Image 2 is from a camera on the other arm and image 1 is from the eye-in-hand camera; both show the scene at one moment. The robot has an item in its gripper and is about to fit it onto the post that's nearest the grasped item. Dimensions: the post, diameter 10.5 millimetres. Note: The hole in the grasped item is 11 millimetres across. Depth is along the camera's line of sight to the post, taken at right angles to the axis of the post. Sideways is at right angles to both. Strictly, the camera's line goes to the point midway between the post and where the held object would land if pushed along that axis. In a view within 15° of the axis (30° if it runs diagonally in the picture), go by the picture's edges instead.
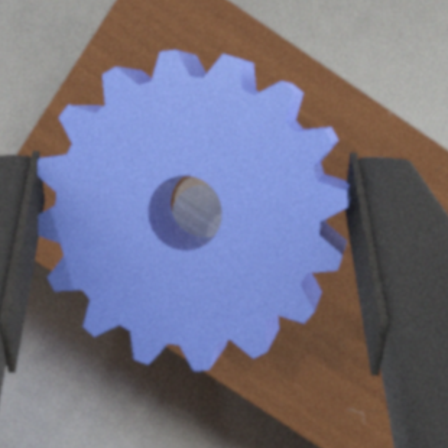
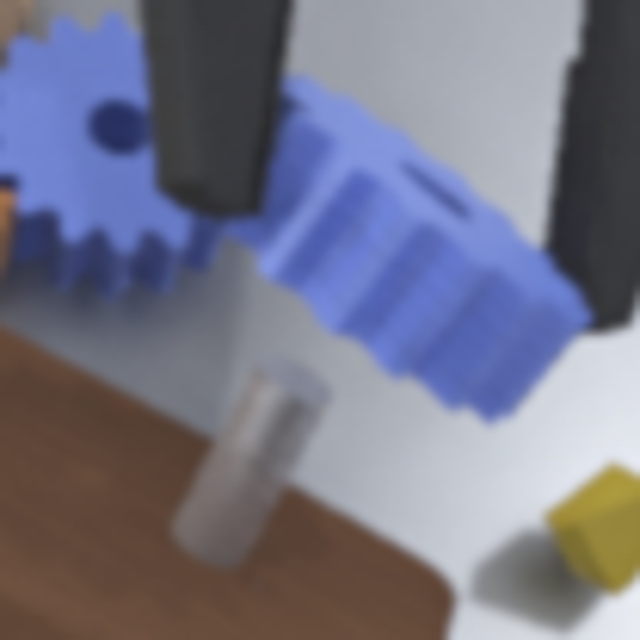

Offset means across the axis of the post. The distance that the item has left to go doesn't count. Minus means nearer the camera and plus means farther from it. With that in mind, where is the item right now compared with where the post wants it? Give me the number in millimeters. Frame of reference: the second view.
-3.0 mm

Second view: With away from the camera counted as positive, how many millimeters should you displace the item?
3.0 mm

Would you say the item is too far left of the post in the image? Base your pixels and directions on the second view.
No

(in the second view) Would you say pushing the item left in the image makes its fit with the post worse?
No

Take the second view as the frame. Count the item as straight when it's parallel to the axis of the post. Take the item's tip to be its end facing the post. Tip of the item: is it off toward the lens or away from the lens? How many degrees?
Toward the lens, 6°

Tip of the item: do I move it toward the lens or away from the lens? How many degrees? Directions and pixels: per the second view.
Away from the lens, 6°

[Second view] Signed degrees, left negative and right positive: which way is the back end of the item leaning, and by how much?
+9°
